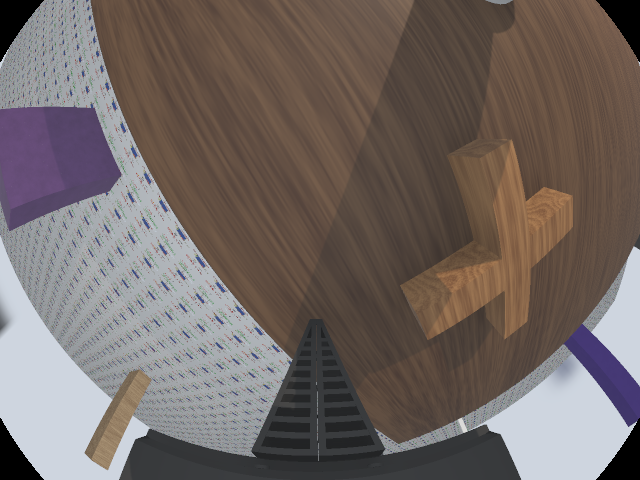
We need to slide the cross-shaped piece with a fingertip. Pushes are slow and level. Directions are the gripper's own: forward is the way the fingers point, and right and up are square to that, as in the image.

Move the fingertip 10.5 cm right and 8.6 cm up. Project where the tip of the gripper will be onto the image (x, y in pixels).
(501, 188)

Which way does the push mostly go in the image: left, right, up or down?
right

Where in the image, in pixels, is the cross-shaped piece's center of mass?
(503, 254)

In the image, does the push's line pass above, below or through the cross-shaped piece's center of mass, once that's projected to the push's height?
Above it

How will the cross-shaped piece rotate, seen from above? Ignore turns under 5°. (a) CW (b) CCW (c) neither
a

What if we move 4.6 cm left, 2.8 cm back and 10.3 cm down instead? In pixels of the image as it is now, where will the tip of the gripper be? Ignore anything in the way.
(262, 431)

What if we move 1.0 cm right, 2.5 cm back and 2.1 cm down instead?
(334, 382)
